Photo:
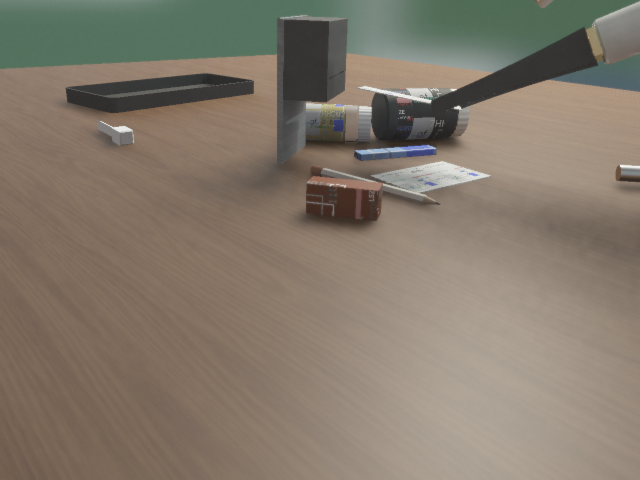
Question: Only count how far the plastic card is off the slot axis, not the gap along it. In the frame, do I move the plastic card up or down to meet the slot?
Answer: up

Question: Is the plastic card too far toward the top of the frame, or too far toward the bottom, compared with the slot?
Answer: Too far toward the bottom

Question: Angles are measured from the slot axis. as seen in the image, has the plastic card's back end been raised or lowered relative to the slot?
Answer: it's been lowered.

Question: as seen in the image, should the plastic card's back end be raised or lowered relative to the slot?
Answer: it should be raised.

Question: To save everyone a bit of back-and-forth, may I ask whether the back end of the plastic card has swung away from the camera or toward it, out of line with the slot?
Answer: Away

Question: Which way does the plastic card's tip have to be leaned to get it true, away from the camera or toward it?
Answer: Away
